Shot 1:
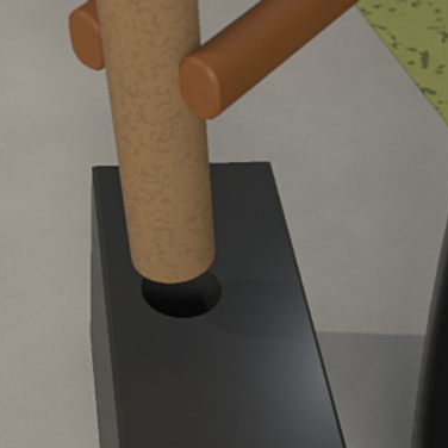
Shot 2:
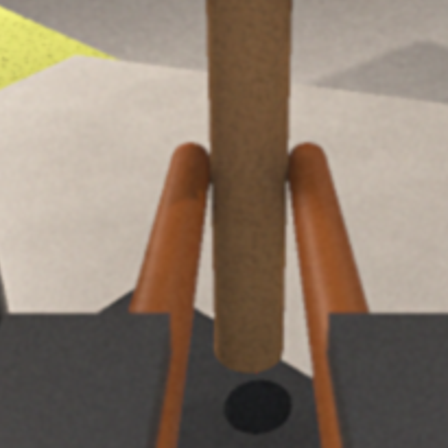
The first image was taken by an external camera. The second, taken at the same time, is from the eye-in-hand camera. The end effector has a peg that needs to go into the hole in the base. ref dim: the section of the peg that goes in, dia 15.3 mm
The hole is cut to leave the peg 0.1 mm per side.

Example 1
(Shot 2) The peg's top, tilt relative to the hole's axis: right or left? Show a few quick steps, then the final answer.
Tip at [249, 352]
50 mm back along its center line: [249, 142]
If it were straight, that would be at [223, 153]
The difference has a component of 27.5 px right
At about 5.27 px/mm, that's 27.5 / 5.27 = 5.2 mm
Its top leans asin(5.2 / 50) = 6° that way, so its tip points left
Final answer: Right
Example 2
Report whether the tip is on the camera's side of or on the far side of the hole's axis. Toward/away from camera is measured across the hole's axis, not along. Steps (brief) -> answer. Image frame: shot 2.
Shot 2: tip at [249, 352], hole at [257, 405]
Shot 1: tip at [173, 256], hole at [181, 288]
Let g be the gap along the axis, d the offset away from shot 2's camera, and s the offset to the right in shot 2
s ≈ -0.4 mm
In shot 2 it looks 11.4 mm out along the axis: 0.67 g + 0.74 d = 11.4
In shot 1 it looks 5.8 mm out along the axis: 0.71 g - 0.61 d + 0.37 s = 5.8
Solving: g = 12.2 mm, d = 4.4 mm
Final answer: Far side
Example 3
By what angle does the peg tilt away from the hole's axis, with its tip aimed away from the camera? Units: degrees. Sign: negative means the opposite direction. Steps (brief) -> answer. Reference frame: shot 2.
If it were straight, the peg would be seen about 46° from end-on
It's seen about 51° from end-on
Its top leans 51 - 46 = 5° away from the camera, so its tip points towards the camera
Final answer: -5
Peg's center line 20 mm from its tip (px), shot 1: [164, 172]
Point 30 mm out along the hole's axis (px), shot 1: [191, 167]
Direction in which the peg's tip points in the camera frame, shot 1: [0.07, 0.70, 0.71]
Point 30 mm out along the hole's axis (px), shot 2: [244, 302]
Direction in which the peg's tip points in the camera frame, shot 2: [0.00, 0.92, 0.40]
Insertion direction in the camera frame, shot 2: [0.10, 0.88, 0.47]
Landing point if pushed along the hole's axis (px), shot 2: [254, 391]
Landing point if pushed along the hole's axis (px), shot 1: [169, 302]
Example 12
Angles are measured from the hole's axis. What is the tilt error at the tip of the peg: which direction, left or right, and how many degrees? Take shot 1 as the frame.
Right, 7°
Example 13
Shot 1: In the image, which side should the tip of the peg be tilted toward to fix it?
Left
